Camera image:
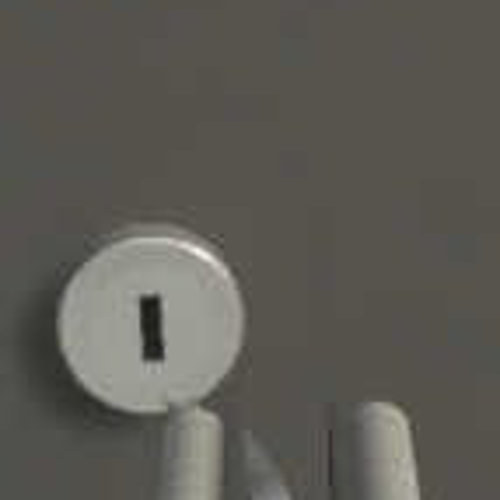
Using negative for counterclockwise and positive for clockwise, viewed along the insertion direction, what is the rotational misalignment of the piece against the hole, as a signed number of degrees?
-15°
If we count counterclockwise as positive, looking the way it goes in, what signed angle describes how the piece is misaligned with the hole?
15°
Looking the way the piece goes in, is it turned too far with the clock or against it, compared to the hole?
Against it
